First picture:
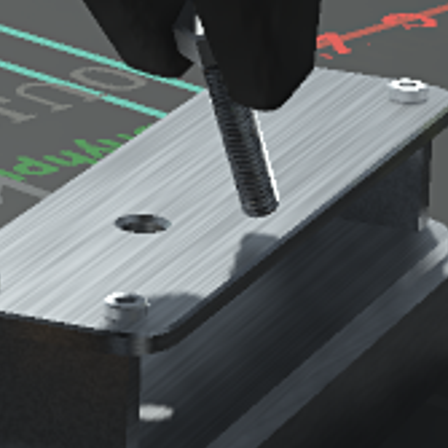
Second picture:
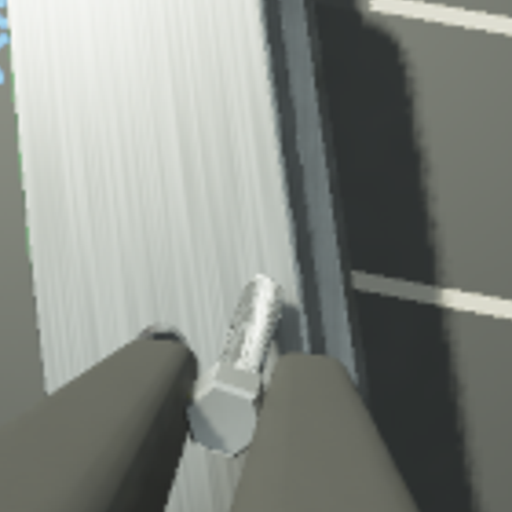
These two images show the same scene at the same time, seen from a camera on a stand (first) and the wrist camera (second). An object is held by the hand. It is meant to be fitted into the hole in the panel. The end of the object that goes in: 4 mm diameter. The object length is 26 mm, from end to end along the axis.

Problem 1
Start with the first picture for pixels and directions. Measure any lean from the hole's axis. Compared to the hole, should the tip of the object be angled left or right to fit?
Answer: Left.
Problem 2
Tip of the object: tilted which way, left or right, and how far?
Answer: 13° to the right
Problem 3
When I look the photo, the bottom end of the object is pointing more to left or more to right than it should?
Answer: right
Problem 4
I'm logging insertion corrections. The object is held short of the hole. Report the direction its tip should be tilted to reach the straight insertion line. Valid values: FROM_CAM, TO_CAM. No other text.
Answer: TO_CAM
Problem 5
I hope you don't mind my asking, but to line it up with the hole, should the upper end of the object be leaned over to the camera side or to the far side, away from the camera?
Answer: Far side
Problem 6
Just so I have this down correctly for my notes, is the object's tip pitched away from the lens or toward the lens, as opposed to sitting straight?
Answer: Away
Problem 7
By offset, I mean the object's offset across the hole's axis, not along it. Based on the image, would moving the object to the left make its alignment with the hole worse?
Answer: No
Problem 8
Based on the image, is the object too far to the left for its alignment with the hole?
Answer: No
